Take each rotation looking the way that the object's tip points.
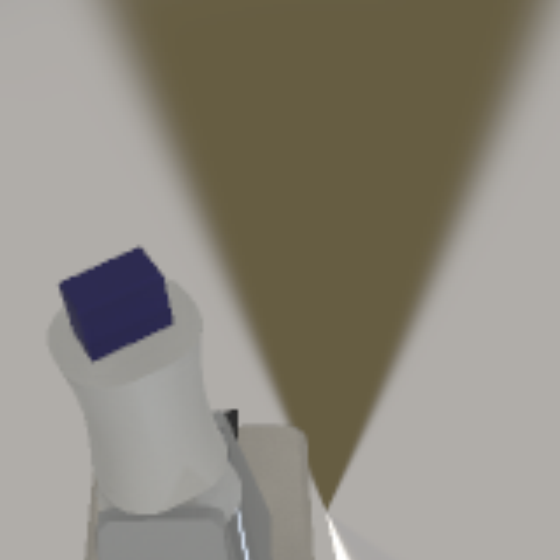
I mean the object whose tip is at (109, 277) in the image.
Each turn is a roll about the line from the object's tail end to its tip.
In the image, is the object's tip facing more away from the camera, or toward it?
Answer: Toward
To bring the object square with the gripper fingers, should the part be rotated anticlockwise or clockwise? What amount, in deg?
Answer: 28.4 deg anticlockwise
